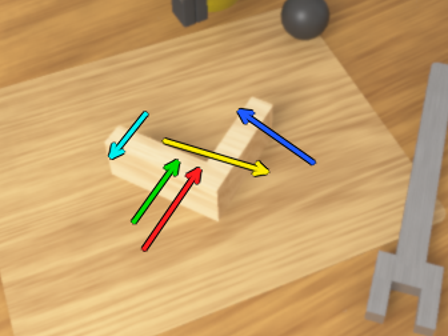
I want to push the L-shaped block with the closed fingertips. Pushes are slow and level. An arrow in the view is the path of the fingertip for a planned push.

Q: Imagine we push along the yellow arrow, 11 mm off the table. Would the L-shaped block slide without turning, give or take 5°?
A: No.
